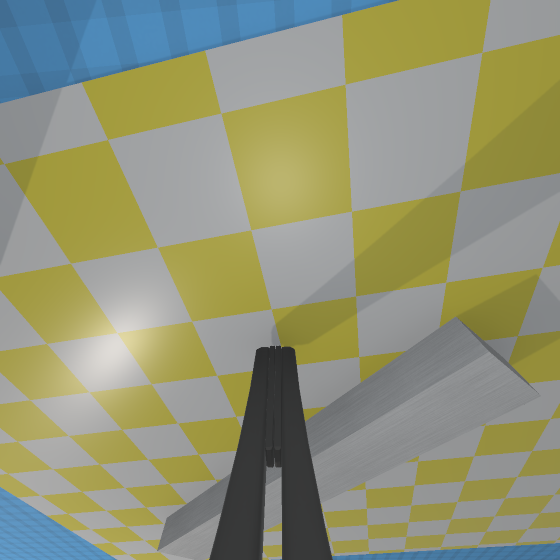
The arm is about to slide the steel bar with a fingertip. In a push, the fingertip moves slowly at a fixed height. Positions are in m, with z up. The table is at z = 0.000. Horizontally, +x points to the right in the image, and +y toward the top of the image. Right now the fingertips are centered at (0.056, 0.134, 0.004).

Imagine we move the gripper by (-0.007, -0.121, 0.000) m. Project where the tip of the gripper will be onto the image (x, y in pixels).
(265, 500)

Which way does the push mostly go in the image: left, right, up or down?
down

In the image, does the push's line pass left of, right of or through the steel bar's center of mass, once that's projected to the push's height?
Left of it

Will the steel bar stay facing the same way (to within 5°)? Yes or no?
No

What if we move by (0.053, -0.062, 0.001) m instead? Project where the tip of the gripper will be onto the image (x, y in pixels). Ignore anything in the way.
(388, 450)
